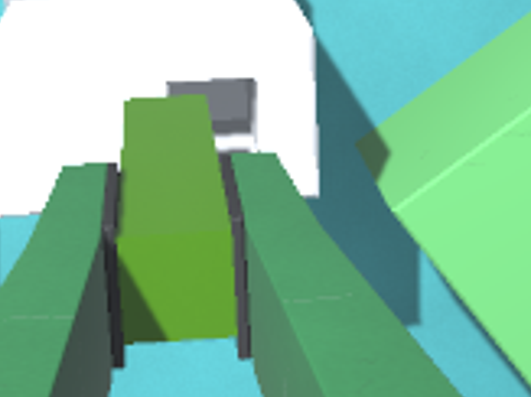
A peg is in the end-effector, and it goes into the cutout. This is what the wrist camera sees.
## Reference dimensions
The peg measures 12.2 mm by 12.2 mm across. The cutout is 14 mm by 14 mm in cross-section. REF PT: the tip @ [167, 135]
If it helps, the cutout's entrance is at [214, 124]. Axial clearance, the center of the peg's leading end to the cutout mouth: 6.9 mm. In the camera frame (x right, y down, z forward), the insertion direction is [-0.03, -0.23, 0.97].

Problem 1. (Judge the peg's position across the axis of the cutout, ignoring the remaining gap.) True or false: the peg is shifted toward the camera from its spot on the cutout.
True

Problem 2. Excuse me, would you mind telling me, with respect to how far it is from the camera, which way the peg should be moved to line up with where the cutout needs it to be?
Farther from the camera

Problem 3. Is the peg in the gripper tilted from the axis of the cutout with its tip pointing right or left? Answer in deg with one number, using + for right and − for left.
-0.3

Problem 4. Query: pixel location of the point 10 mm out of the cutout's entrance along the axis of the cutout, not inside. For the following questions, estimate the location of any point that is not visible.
[217, 141]

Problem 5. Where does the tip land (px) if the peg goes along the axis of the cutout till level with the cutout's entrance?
[167, 123]
